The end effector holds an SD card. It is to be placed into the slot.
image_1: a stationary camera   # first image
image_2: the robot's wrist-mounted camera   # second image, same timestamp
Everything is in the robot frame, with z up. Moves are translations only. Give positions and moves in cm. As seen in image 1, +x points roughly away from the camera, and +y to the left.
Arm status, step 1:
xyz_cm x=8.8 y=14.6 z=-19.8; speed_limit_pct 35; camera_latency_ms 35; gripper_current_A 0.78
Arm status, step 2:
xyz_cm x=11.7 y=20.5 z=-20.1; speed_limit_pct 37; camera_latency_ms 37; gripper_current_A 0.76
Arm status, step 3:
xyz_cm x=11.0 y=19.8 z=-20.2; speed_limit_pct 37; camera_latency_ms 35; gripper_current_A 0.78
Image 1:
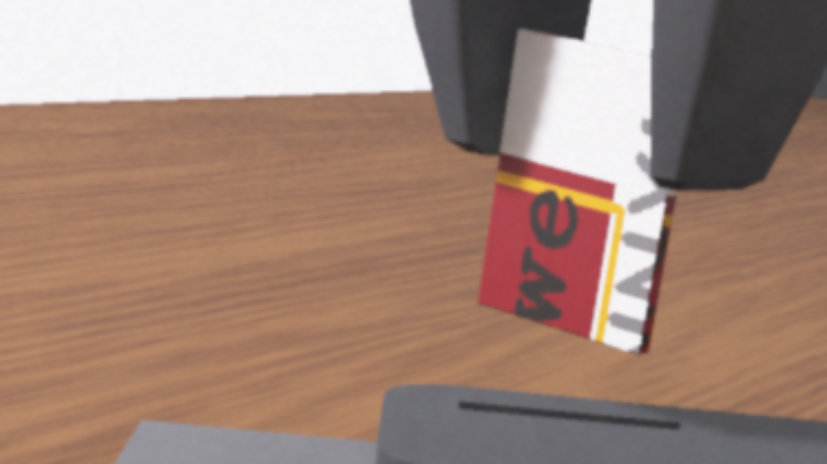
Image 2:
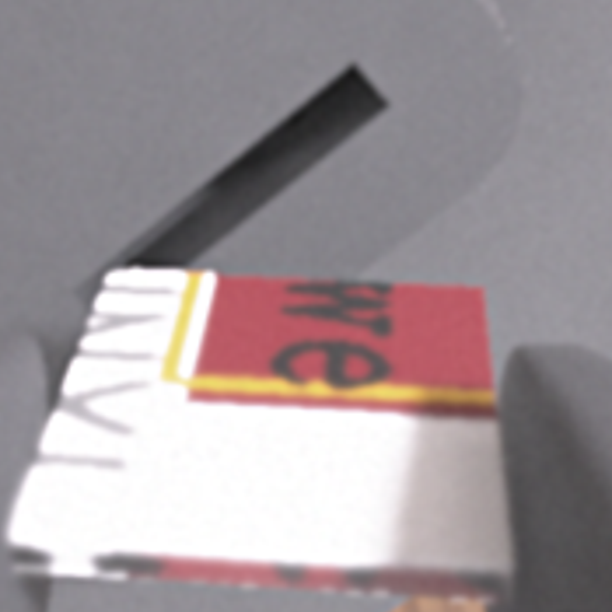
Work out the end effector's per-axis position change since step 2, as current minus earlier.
x=-0.7 y=-0.7 z=-0.1
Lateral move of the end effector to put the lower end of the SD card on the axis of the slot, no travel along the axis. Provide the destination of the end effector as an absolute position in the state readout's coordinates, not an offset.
x=10.5 y=19.6 z=-20.2
